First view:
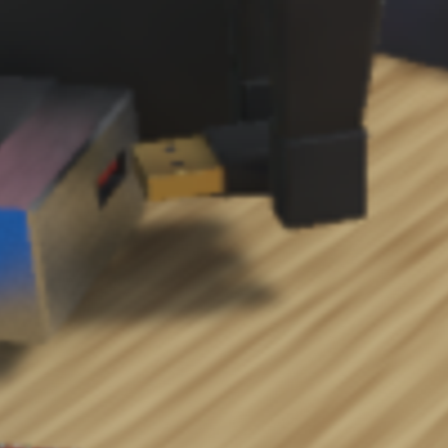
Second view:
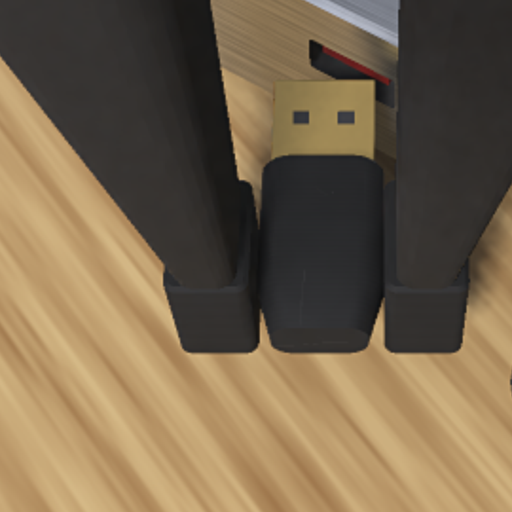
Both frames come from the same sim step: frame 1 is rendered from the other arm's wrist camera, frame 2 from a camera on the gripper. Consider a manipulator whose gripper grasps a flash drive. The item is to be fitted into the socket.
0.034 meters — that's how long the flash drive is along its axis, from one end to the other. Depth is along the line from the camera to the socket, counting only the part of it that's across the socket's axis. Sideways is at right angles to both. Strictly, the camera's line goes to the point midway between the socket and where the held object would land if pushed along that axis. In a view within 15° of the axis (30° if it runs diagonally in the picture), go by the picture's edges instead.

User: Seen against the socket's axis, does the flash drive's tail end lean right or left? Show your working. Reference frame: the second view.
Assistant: Tip at (325, 90)
30 mm back along its center line: (320, 310)
If it were straight, that would be at (174, 265)
The difference has a component of 138.8 px right
At about 9.05 px/mm, that's 138.8 / 9.05 = 15.3 mm
Its tail end leans asin(15.3 / 30) = 31° that way, so its tip points left
So: right
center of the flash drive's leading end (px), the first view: (139, 173)
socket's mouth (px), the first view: (111, 179)
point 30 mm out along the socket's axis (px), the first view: (292, 194)
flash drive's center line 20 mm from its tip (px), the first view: (261, 157)
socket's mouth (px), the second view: (351, 73)
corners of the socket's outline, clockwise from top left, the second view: (308, 37), (395, 82), (394, 109), (309, 66)
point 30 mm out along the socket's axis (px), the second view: (206, 243)
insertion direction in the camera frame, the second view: [0.54, -0.72, 0.43]
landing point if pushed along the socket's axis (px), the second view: (348, 63)
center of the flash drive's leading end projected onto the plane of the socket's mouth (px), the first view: (109, 171)
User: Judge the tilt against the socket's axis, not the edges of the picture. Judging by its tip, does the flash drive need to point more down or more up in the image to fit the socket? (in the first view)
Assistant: up
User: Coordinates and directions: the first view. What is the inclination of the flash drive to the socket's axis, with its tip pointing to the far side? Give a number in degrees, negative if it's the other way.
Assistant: -31
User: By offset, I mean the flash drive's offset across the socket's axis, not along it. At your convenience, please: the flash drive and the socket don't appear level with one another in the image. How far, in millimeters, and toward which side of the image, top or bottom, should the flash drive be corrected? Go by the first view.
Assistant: Toward the bottom, 1.2 mm
